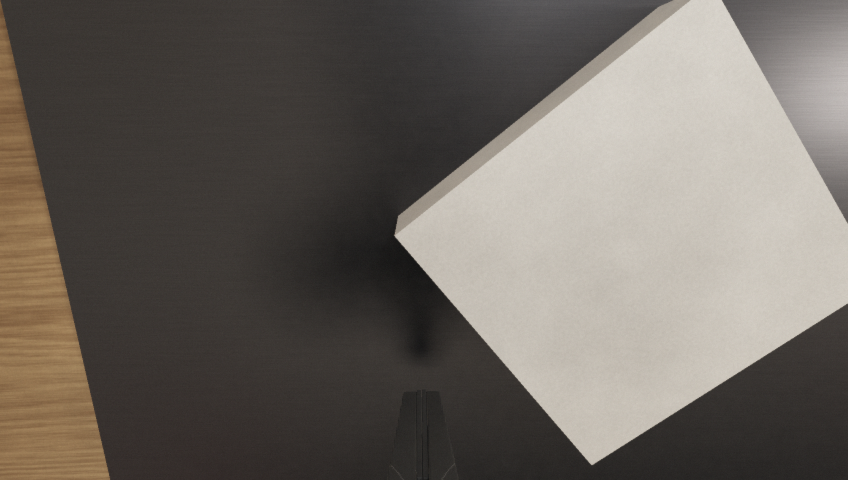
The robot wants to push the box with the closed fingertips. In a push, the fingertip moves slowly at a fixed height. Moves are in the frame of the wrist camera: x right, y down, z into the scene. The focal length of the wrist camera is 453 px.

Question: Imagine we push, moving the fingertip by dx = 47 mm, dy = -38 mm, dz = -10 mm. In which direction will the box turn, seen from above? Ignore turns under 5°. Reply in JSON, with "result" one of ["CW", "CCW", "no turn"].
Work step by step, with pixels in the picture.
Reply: The push goes from [421, 399] to [585, 277].
In the picture, it goes mostly right.
The center of mass is at [623, 247]. Projected to the push's height, it's at [627, 249].
The push's line passes through the center of mass.
Pushing right, through the center of mass, slides it with almost no turn.
Answer: {"result": "no turn"}

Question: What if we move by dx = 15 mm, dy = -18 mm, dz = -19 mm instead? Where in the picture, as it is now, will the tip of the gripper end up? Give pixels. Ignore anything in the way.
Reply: [478, 356]
